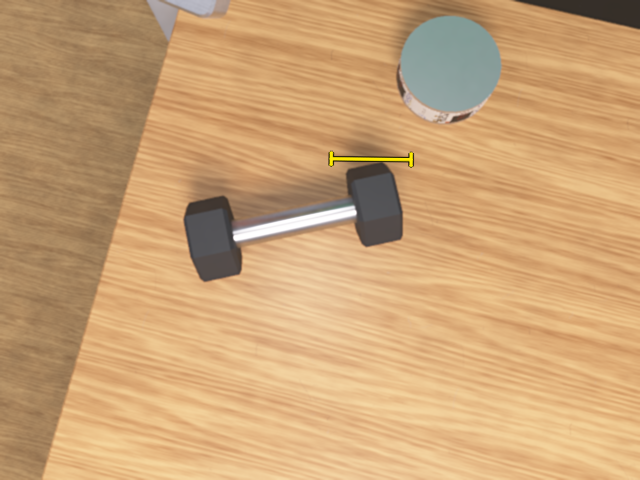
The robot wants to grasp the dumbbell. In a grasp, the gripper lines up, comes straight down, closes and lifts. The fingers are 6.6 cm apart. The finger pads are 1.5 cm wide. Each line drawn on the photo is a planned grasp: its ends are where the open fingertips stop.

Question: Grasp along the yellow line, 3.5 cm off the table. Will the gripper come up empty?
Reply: Yes.
